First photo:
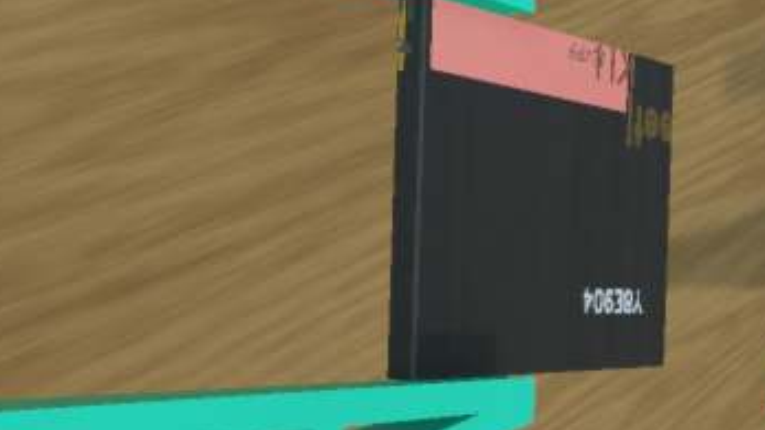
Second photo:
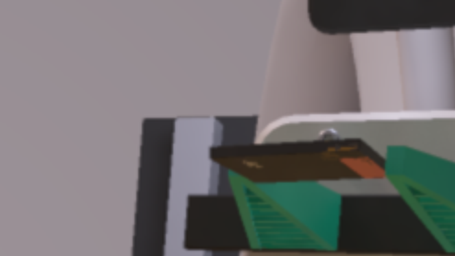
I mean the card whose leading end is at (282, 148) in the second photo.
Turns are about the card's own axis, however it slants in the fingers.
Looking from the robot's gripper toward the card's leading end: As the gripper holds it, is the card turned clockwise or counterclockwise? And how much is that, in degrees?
2 degrees clockwise

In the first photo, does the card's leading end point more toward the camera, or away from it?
away

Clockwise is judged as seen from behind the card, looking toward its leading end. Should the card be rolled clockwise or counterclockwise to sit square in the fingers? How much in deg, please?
2 degrees counterclockwise

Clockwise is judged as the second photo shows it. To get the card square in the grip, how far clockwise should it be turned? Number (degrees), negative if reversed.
+2

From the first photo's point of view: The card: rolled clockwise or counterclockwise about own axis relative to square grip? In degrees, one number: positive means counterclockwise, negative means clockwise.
-2
